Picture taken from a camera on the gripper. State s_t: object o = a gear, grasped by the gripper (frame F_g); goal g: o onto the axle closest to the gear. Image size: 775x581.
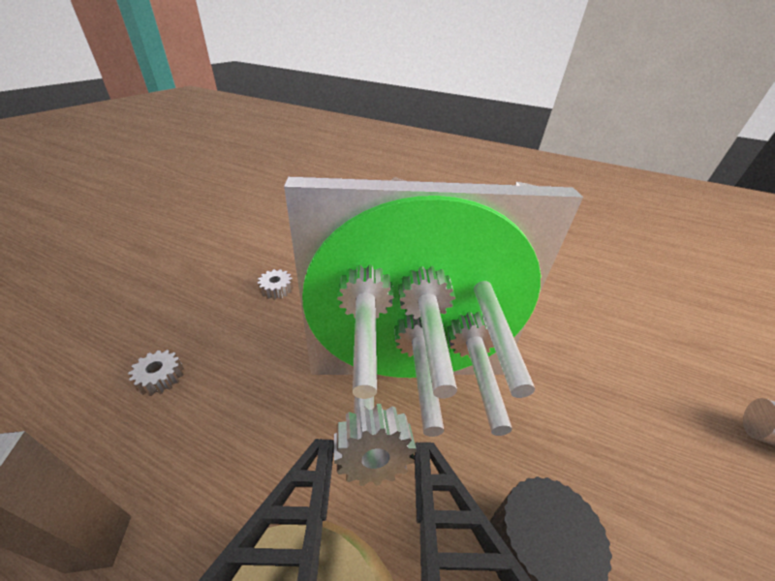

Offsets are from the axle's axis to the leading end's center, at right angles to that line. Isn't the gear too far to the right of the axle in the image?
Yes
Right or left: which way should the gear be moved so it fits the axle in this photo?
left
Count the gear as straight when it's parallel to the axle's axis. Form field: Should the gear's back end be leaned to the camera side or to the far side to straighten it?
The back end should be leaned 14.7° to the far side.
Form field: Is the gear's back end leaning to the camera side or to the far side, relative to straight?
The back end leans 14.7° to the camera side.
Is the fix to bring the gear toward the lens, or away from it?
Toward the lens, 5.6 mm.
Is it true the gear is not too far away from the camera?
No
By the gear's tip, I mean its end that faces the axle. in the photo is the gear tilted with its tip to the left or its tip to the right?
left
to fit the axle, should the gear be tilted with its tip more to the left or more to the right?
right
